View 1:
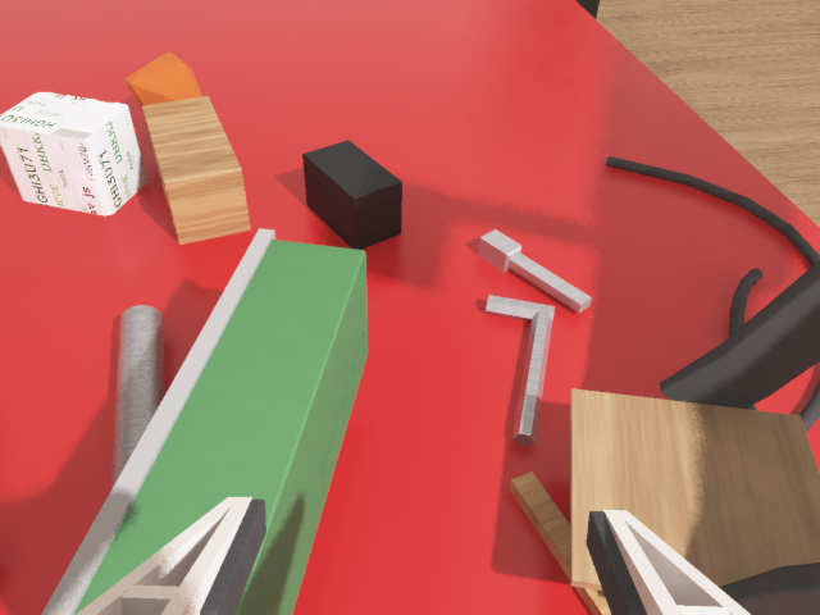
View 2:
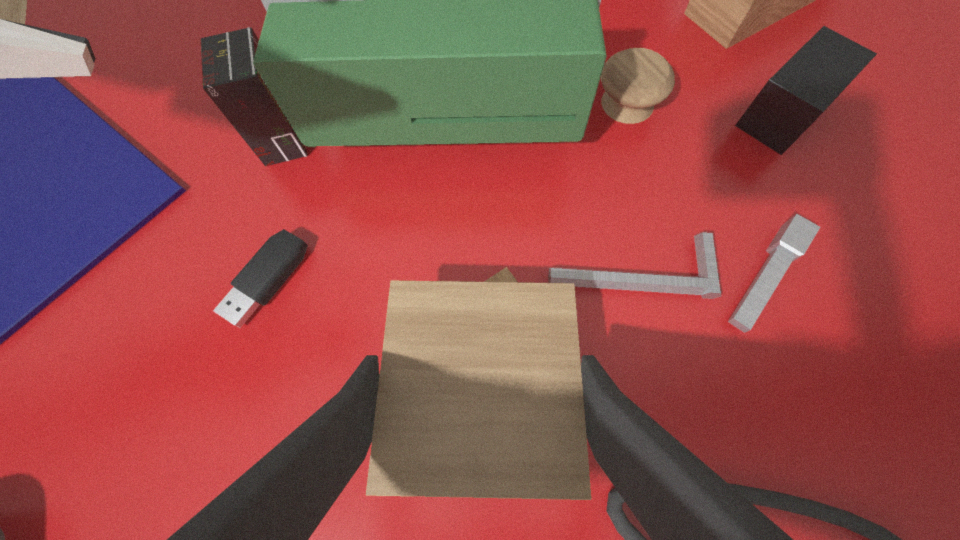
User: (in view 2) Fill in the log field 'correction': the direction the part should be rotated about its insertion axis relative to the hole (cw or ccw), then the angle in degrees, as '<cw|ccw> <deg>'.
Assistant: ccw 2
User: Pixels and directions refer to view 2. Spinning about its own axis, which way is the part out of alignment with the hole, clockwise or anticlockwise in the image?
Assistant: It's out clockwise.
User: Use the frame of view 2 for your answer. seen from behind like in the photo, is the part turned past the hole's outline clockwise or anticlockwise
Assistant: clockwise
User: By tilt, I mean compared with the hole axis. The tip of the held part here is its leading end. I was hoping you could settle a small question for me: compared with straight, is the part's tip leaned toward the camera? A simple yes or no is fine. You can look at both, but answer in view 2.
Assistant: No
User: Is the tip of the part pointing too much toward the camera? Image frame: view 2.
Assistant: No
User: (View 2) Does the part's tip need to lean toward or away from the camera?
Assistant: It needs to lean toward the camera.
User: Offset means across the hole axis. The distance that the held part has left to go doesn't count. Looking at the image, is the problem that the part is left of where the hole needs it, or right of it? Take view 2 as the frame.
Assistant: It's left of it.
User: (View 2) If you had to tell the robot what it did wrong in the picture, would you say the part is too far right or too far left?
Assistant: I'd say it's too far left.
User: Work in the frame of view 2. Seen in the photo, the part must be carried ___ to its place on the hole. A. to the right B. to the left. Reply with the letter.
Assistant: A
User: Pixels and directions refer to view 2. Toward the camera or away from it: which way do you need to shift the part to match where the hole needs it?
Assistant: Toward
